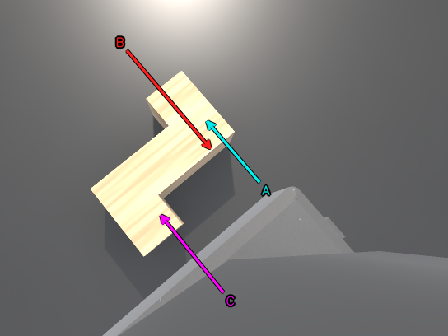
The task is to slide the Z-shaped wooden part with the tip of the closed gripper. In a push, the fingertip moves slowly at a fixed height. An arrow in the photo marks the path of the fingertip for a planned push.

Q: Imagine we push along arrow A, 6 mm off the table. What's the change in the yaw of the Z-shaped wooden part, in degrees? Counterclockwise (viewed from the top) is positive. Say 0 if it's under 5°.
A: 31
